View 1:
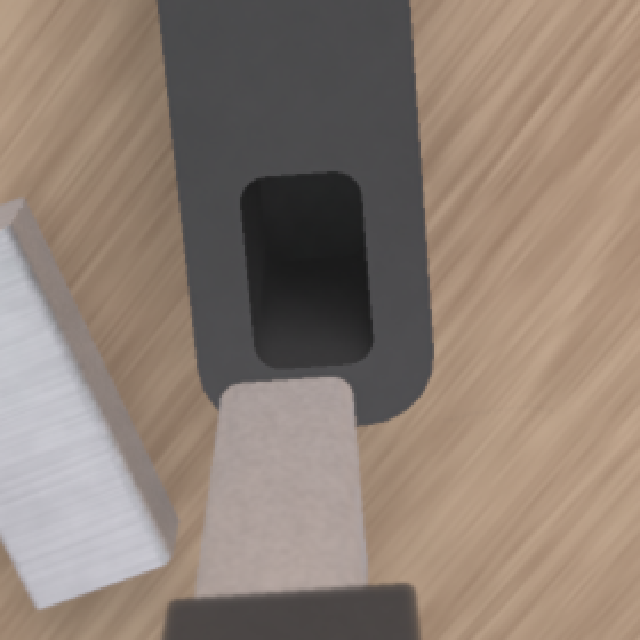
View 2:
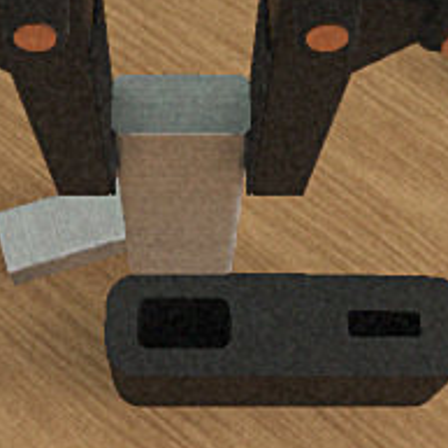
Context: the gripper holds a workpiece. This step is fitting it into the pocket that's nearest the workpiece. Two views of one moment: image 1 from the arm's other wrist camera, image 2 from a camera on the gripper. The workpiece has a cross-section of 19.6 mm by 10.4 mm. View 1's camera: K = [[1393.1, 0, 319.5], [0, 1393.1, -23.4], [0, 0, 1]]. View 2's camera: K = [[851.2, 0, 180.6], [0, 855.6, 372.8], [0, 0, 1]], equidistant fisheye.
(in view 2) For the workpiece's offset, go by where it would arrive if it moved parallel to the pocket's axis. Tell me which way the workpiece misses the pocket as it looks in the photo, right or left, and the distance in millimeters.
Left, 1 millimeter

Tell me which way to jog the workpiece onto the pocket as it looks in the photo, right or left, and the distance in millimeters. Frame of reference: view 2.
Right, 1 millimeter

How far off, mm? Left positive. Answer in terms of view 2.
1 mm
